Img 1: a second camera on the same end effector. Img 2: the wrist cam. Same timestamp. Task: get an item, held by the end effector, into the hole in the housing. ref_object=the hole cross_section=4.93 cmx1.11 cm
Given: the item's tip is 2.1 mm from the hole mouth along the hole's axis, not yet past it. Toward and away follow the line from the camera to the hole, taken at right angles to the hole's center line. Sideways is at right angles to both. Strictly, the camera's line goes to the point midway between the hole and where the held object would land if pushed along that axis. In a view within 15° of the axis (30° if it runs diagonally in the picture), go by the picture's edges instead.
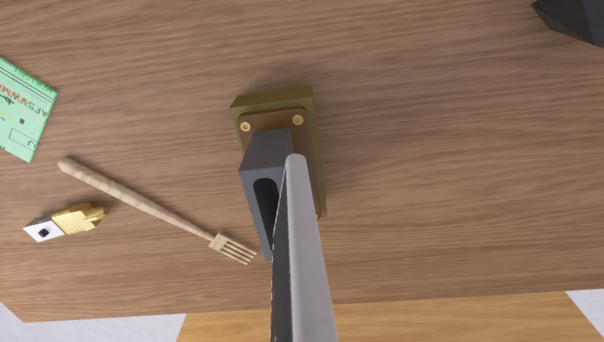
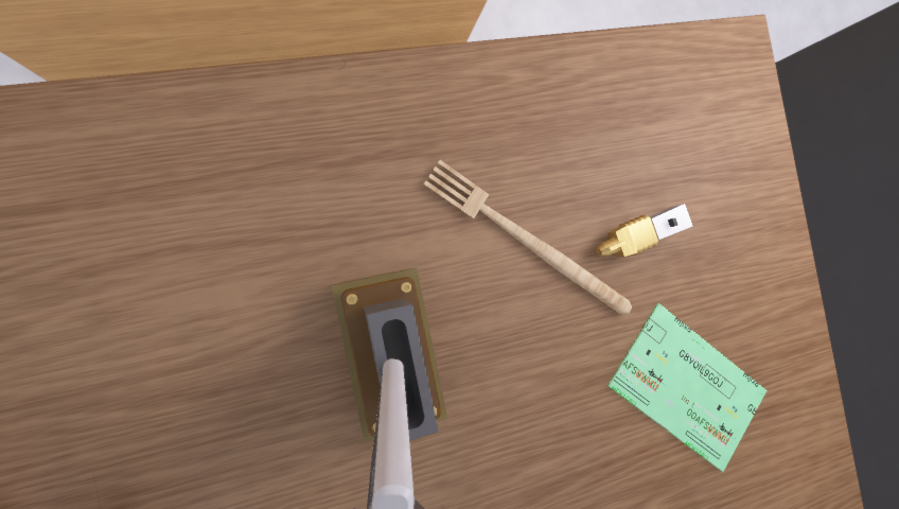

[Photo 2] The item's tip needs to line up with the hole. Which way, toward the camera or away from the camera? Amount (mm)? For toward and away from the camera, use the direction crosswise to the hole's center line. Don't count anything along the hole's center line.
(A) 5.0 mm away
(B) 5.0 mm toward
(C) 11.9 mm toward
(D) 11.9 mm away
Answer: C

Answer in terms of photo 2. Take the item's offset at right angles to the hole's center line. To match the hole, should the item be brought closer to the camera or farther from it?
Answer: Closer

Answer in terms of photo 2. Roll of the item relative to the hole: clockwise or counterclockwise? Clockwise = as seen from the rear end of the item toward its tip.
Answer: clockwise

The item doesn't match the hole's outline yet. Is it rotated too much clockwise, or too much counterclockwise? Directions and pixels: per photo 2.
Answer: It's rotated too much clockwise.

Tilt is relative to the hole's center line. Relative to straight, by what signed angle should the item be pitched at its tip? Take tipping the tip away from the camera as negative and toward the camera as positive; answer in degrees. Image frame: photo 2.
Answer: -2°

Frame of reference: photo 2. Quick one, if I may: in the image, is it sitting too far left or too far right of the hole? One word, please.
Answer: left

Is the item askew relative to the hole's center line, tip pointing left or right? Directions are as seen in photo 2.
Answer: right

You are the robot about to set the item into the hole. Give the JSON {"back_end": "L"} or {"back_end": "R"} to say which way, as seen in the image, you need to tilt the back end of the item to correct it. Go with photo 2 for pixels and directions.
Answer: {"back_end": "R"}
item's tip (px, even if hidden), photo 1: (288, 198)
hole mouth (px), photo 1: (273, 219)
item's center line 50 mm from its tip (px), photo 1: (292, 287)
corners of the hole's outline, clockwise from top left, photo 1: (250, 179), (275, 176), (292, 253), (272, 255)
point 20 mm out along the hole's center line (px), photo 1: (268, 250)
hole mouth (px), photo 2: (403, 374)
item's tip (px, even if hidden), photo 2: (387, 411)
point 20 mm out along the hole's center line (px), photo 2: (408, 385)
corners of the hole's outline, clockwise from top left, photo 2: (379, 322), (404, 317), (426, 424), (402, 431)
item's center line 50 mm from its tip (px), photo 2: (385, 472)
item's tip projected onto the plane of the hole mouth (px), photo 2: (387, 410)
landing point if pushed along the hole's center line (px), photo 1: (288, 195)

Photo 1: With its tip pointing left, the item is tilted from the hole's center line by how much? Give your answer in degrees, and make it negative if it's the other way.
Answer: 5

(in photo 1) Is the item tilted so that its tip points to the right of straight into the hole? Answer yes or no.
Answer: no
